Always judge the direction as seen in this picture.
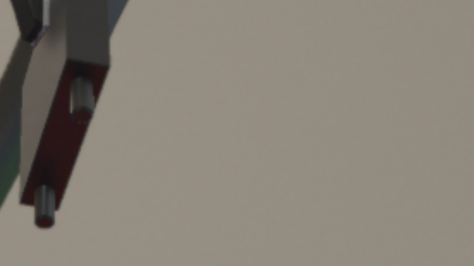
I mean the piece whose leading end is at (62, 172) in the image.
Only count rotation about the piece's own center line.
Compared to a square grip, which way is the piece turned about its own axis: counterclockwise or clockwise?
counterclockwise
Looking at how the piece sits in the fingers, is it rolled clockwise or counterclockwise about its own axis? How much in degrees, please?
14° counterclockwise
